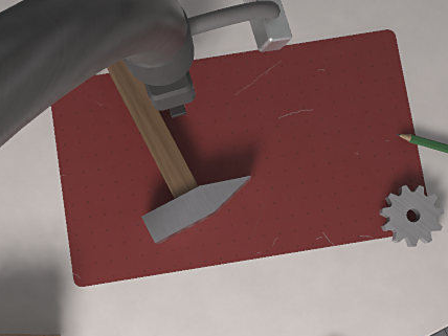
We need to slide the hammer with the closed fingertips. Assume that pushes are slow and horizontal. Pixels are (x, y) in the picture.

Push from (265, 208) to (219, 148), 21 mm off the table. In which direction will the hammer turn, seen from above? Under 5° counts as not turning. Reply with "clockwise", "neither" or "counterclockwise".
counterclockwise
